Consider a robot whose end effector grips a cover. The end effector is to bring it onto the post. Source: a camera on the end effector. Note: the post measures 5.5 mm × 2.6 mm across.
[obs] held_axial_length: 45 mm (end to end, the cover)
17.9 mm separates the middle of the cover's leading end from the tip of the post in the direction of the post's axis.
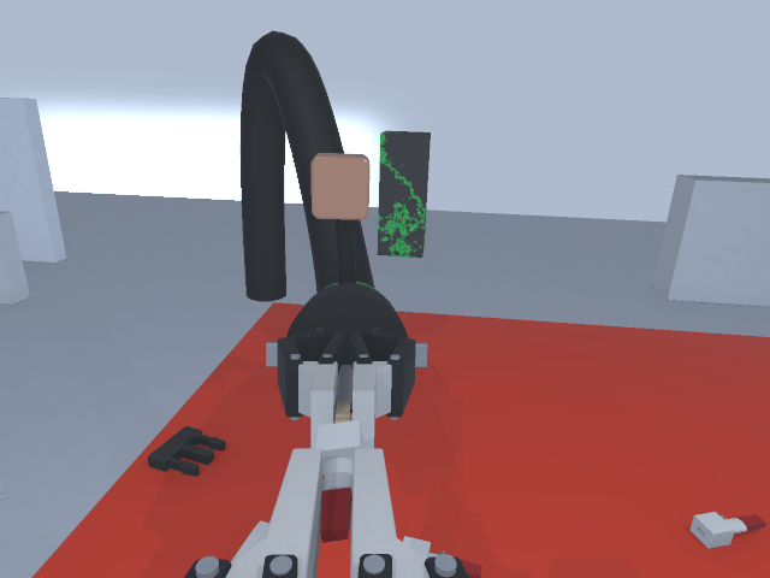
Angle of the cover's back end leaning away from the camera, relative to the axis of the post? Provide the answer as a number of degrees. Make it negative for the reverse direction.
11.7

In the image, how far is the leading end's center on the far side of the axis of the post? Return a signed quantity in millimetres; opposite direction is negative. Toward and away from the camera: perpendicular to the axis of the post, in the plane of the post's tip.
-2

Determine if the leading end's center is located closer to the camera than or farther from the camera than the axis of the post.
Closer

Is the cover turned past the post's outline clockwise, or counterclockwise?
counterclockwise

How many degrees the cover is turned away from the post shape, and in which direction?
8.9° counterclockwise

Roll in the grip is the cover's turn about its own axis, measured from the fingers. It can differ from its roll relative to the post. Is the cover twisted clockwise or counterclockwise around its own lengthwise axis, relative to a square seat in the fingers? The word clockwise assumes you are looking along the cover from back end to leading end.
Counterclockwise

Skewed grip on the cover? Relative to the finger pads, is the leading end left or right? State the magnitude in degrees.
0.0°

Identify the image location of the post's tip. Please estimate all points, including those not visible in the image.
(342, 424)

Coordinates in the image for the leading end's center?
(341, 437)

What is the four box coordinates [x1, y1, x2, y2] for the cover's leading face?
[316, 419, 365, 455]

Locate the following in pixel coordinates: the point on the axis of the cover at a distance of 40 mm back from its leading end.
(335, 522)

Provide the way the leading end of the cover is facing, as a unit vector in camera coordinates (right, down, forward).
[-0.04, -0.29, 0.95]

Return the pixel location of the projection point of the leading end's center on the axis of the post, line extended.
(341, 442)

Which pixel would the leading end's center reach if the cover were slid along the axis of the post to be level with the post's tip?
(342, 419)

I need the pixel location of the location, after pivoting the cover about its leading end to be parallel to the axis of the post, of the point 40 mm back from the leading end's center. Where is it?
(337, 495)
